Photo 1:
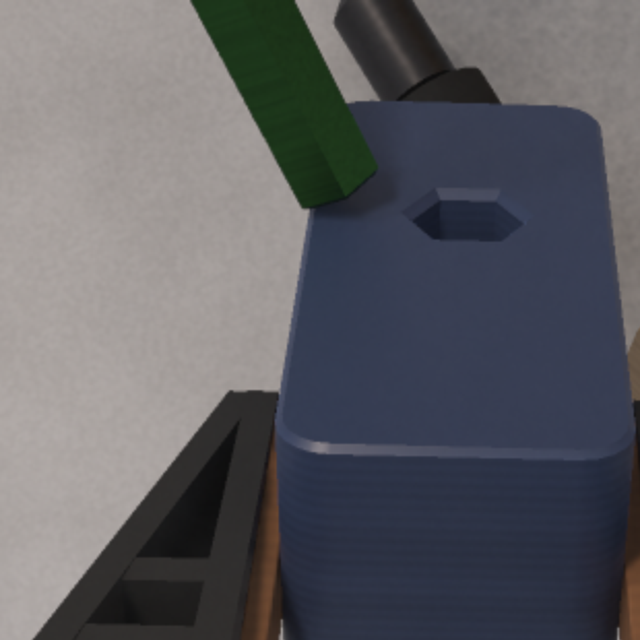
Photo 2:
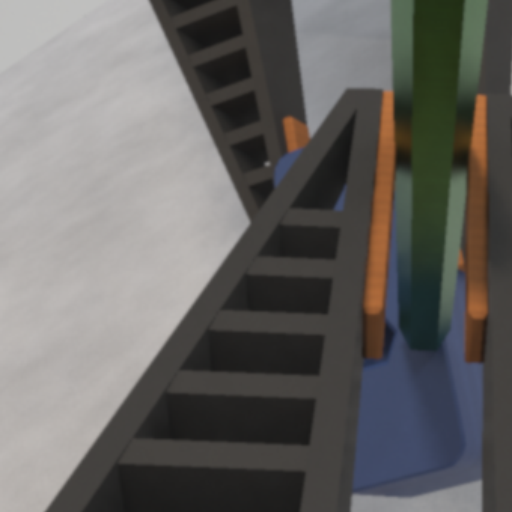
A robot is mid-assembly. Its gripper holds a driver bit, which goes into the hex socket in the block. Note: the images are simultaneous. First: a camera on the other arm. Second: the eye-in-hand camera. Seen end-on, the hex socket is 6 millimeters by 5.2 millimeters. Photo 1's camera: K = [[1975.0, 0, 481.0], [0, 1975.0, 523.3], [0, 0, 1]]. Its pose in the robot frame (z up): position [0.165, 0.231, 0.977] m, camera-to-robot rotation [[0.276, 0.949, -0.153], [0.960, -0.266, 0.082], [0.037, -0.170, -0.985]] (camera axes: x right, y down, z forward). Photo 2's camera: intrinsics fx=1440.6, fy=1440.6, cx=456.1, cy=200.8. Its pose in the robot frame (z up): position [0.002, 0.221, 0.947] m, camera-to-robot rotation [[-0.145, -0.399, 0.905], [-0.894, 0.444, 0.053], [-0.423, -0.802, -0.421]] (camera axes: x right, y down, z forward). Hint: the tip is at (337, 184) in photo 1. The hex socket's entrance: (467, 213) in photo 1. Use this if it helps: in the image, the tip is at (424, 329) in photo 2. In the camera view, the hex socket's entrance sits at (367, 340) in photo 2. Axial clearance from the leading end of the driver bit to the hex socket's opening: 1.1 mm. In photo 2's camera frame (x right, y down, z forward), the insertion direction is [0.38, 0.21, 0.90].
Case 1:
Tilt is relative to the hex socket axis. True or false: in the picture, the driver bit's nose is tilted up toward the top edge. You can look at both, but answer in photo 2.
False
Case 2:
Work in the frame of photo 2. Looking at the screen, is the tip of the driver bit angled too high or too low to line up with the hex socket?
Too low
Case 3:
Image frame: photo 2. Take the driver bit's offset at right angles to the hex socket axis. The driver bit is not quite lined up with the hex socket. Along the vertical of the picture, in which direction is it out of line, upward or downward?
Upward
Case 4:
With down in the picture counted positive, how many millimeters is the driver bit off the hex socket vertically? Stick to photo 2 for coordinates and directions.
-2.8 mm
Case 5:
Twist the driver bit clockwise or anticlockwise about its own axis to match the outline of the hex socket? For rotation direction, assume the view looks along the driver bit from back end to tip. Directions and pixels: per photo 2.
Anticlockwise
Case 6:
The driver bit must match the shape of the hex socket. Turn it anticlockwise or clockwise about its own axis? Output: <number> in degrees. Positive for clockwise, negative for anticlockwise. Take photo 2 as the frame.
-13
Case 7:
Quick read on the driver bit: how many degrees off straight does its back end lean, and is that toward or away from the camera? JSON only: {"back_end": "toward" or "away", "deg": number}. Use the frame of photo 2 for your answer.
{"back_end": "toward", "deg": 21}
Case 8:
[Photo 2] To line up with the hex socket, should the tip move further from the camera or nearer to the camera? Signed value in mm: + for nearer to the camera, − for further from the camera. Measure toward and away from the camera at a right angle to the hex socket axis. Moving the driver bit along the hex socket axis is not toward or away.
-6.4
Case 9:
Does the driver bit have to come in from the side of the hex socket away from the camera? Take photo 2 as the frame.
No
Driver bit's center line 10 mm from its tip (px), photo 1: (251, 18)
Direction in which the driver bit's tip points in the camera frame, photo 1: [0.39, 0.74, 0.55]
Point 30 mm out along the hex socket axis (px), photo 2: (214, 297)
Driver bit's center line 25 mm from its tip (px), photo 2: (427, 257)
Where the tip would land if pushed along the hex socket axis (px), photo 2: (428, 330)
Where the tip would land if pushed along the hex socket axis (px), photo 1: (338, 203)
